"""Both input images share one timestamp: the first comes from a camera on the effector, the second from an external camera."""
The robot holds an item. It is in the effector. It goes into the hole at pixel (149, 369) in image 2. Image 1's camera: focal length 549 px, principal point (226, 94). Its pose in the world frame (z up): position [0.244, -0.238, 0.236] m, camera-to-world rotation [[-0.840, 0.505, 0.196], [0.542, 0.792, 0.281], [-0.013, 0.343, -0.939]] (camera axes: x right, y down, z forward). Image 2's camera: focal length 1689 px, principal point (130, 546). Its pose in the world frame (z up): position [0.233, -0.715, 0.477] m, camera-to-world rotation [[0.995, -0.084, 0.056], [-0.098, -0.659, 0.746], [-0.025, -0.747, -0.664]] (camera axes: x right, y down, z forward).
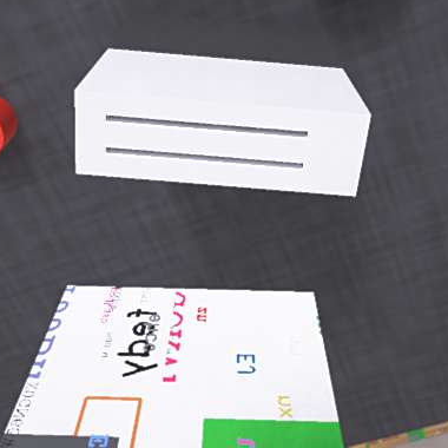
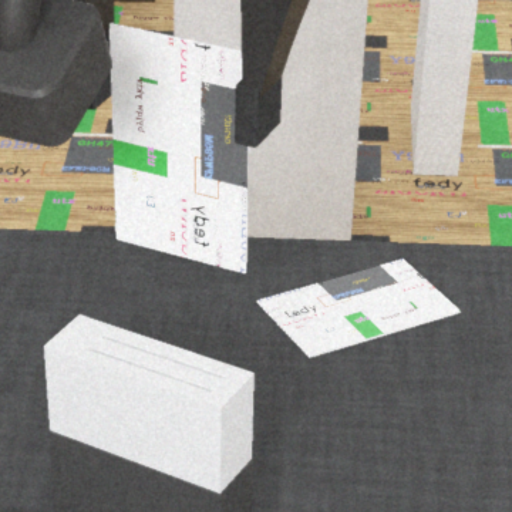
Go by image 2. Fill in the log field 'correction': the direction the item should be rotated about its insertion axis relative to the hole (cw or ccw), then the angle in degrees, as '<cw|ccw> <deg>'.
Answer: cw 4

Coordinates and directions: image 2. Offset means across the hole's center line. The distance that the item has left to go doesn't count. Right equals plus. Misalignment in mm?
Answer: 12.2 mm

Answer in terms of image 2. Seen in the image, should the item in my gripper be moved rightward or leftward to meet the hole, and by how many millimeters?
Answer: Leftward, 12.2 mm

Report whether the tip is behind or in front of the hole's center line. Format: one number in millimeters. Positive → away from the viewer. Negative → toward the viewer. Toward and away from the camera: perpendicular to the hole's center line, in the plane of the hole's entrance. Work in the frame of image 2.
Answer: 19.2

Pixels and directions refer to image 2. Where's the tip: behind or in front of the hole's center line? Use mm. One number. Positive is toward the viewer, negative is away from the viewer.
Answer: -19.2

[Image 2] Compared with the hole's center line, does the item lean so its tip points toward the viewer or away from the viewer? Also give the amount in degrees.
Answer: 0°
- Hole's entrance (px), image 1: (207, 127)
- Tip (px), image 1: (190, 290)
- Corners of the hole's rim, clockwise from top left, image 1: (108, 115), (305, 132), (304, 138), (108, 121)
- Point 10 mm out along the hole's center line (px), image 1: (205, 142)
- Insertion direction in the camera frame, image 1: [0.01, -0.34, 0.94]
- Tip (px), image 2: (180, 255)
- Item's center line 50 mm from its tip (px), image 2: (179, 134)
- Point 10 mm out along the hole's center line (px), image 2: (149, 347)
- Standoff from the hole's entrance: 37.9 mm
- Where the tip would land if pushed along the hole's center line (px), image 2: (180, 339)
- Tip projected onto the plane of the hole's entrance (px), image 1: (200, 200)
